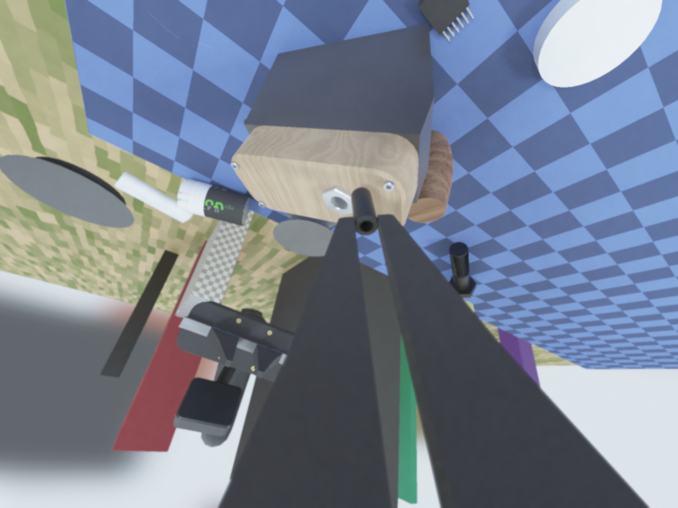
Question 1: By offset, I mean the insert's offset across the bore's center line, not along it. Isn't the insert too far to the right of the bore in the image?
Yes

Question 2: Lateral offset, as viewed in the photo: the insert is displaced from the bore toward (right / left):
Right

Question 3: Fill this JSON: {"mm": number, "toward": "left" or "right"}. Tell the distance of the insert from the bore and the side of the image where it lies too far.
{"mm": 7, "toward": "right"}

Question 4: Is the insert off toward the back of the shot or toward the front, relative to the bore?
Toward the front

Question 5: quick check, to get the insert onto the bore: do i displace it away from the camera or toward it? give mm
away from the camera, 16 mm

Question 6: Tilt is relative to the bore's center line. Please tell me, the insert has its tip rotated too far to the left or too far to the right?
Too far to the left.

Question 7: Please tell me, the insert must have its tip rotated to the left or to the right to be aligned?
To the right.

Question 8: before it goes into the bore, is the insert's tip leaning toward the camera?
no

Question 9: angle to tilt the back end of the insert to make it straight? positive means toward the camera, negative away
-29°
